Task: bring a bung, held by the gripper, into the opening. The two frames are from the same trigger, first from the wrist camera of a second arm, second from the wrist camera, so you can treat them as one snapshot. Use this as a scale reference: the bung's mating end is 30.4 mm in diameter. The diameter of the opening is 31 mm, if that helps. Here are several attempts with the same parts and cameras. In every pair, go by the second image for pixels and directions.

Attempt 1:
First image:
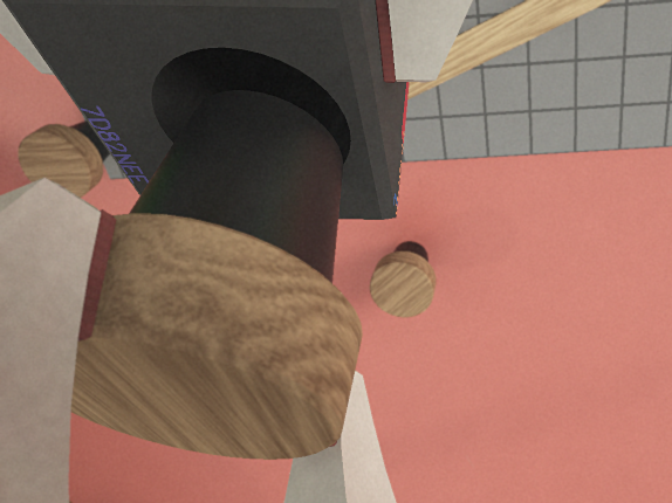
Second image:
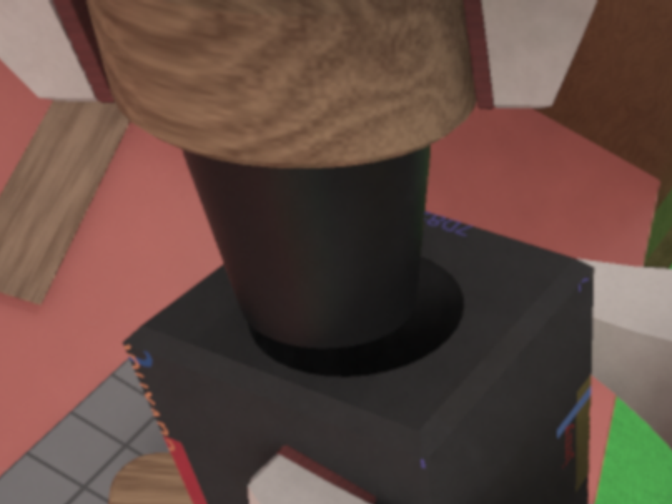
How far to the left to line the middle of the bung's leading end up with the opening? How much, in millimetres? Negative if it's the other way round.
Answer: -3.6
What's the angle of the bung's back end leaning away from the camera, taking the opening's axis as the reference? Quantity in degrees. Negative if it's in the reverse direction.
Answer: 2
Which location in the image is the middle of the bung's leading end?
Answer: [330, 297]

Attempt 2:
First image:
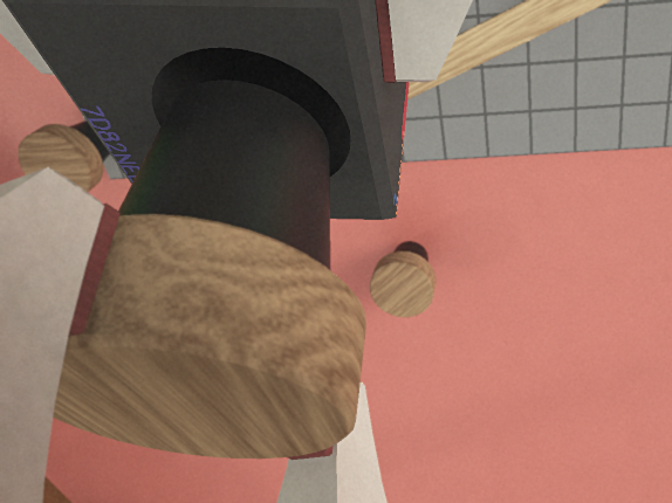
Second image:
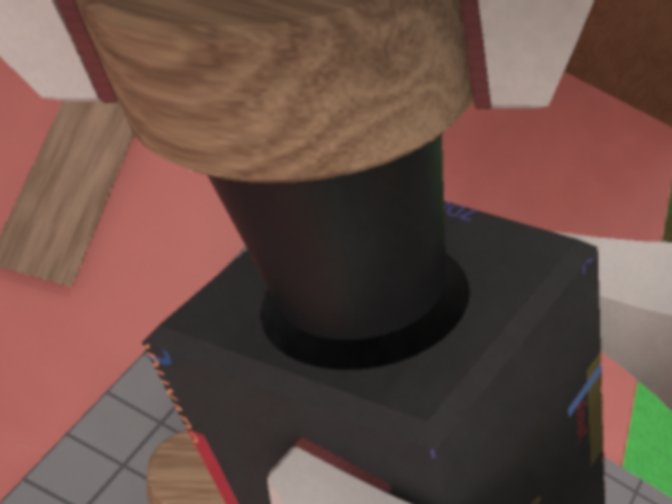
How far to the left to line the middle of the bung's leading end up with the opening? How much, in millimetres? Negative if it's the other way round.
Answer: 0.0
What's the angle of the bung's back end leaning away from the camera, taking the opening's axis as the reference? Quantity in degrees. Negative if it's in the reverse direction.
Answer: 0
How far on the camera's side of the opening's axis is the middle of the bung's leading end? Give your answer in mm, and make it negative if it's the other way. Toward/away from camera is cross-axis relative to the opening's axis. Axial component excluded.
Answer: 0.0
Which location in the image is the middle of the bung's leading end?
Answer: [362, 283]

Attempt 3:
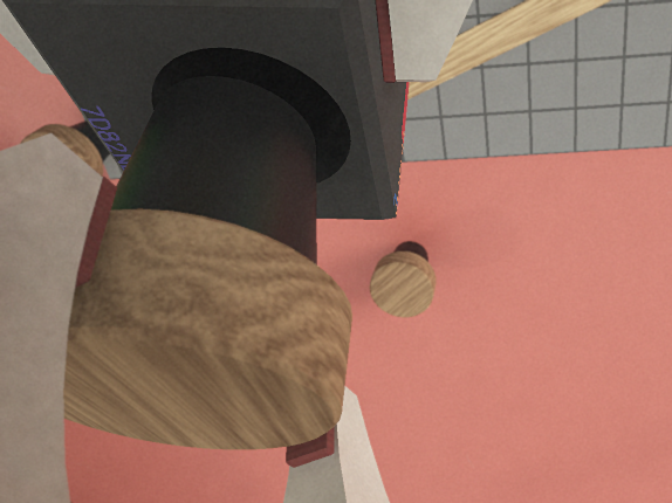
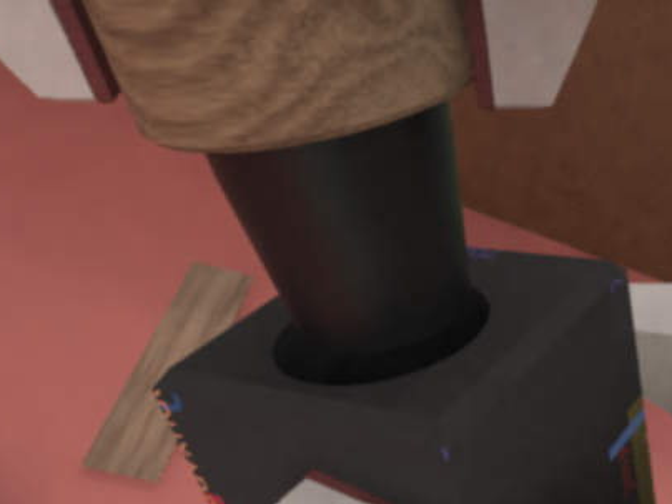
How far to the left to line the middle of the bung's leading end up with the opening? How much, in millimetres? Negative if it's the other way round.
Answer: 1.3
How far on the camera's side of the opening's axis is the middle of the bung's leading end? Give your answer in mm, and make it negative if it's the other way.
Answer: -2.3
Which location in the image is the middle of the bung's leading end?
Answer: [386, 310]

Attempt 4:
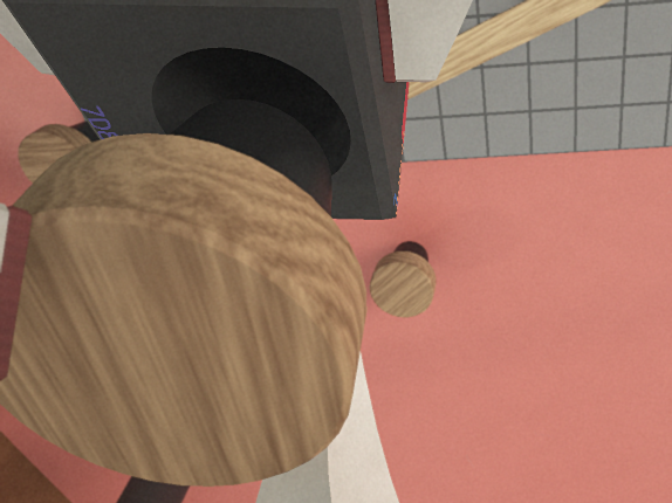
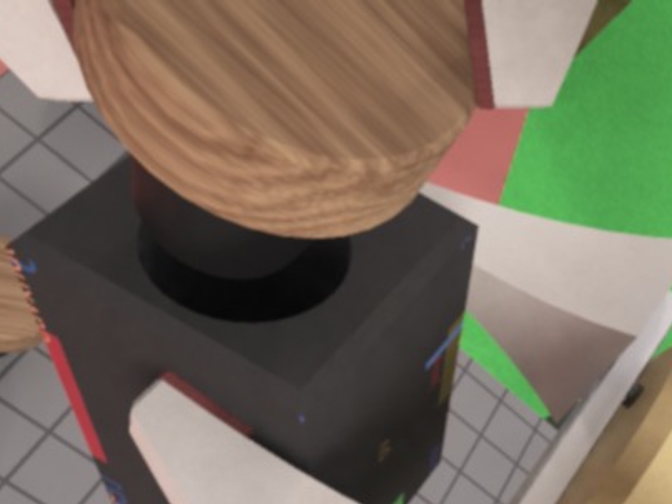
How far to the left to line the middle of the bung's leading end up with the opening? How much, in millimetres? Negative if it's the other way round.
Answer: -2.5
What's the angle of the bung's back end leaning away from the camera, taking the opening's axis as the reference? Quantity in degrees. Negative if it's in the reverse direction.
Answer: -16
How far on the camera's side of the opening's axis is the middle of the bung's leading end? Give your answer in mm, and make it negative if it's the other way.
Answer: -1.8
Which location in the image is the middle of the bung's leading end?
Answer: [224, 201]

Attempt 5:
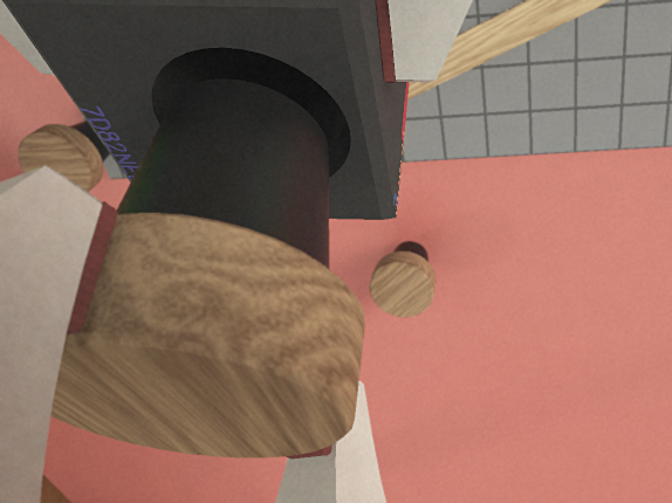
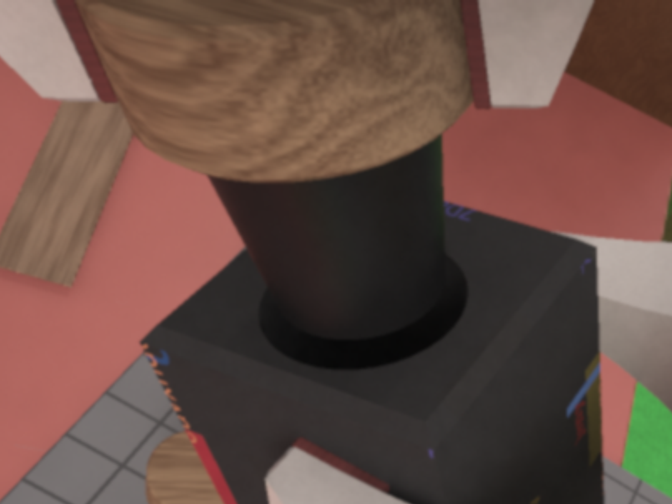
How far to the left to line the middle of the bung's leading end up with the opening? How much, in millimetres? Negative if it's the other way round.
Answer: 0.2
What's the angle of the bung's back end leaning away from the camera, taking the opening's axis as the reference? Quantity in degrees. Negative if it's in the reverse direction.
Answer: 0
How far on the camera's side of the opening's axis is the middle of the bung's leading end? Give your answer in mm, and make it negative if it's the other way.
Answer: 0.0
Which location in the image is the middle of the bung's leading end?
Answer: [361, 283]
